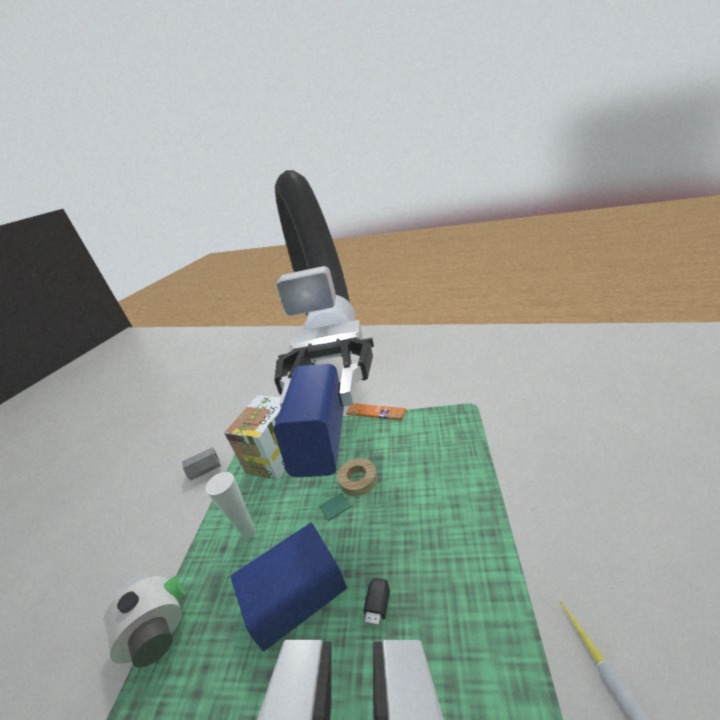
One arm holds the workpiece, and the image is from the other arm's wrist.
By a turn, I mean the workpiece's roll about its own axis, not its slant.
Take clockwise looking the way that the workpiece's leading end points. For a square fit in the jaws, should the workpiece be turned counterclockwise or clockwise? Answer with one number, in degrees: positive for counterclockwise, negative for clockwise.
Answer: -5
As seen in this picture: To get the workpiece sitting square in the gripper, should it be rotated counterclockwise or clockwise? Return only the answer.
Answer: counterclockwise
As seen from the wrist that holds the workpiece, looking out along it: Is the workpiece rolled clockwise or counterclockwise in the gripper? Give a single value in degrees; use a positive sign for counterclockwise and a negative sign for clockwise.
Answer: 5
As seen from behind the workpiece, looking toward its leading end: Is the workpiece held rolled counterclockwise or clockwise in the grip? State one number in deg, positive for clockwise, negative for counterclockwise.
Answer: -5
